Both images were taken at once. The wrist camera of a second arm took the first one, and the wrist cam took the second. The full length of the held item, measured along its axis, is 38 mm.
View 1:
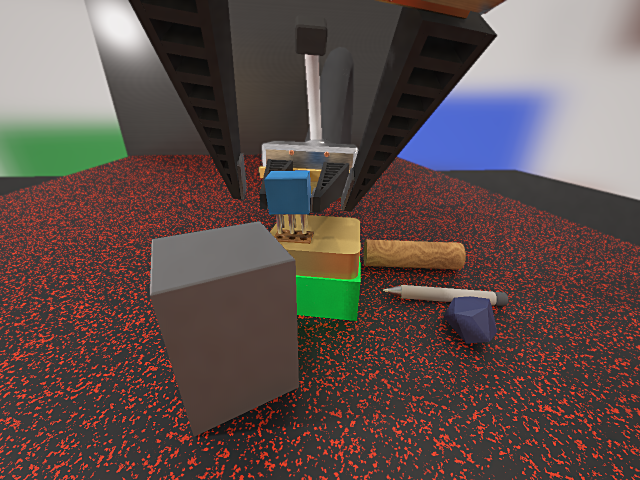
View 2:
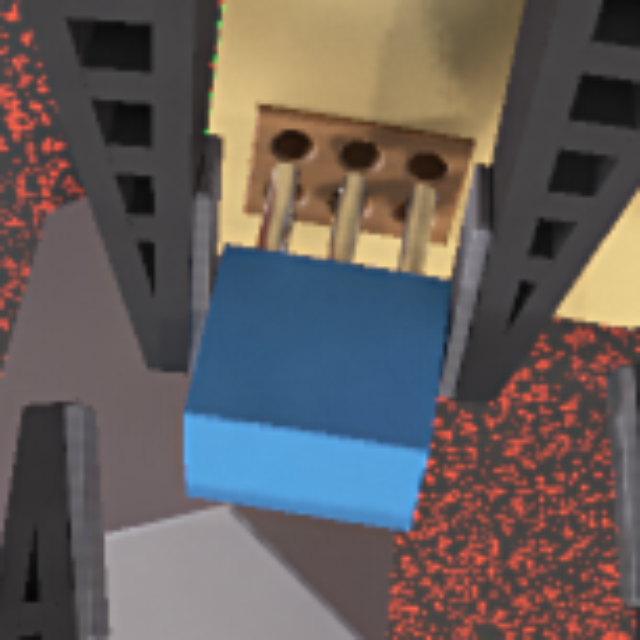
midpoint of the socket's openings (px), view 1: [293, 235]
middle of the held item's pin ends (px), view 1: [293, 229]
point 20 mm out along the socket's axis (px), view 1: [292, 207]
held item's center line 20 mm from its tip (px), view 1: [290, 202]
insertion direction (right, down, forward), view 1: [-0.02, 0.90, 0.43]
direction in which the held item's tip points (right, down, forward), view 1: [0.04, 0.87, 0.50]
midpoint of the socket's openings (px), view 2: [355, 181]
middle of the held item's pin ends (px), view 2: [351, 204]
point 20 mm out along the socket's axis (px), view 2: [339, 305]
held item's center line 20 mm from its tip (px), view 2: [326, 339]
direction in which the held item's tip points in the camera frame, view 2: [0.10, -0.88, 0.46]
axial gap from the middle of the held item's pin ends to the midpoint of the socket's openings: 3.9 mm
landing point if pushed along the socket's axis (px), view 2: [354, 182]
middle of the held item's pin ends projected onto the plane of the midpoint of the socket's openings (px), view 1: [293, 235]
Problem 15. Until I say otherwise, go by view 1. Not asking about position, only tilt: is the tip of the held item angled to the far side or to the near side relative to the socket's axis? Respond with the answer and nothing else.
far side
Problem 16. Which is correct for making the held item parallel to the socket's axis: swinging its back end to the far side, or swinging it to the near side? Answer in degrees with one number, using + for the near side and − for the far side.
-4.1
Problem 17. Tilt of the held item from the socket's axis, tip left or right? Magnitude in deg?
3.6 degrees right
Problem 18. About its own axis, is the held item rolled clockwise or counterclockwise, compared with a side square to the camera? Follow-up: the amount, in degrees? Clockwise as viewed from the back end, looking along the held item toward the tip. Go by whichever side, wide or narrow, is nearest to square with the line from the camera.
11.7 degrees clockwise
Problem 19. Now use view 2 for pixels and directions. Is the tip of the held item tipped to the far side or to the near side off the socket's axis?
near side
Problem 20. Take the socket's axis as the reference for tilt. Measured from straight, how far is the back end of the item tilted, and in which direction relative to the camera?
4.6°, away from the camera
